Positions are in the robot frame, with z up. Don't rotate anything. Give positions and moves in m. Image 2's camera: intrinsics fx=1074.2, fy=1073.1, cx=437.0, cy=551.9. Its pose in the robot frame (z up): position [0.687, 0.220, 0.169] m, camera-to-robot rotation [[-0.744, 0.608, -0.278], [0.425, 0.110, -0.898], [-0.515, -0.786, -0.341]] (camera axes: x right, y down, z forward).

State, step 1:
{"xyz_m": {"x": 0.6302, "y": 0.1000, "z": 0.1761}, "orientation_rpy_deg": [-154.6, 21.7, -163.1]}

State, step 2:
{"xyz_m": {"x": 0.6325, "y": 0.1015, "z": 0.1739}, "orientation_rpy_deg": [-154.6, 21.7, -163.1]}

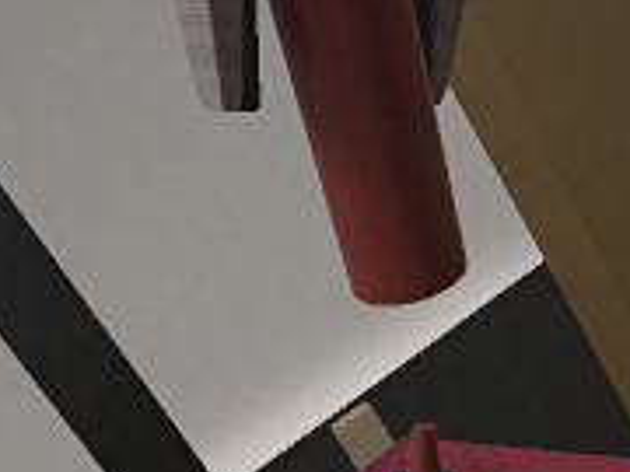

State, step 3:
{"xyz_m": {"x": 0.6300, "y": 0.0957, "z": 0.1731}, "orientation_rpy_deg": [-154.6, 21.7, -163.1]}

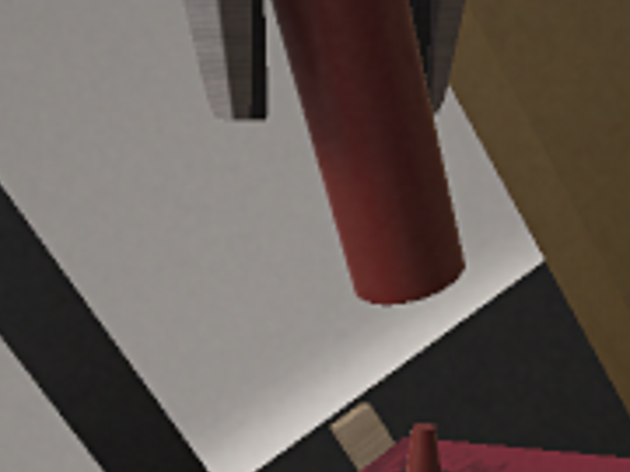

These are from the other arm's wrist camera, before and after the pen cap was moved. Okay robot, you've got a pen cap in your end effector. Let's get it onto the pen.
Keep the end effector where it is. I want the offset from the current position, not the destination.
{"x": 0.0000, "y": 0.0000, "z": 0.0000}
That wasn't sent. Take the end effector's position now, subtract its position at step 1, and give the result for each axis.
{"x": -0.0002, "y": -0.0043, "z": -0.0030}
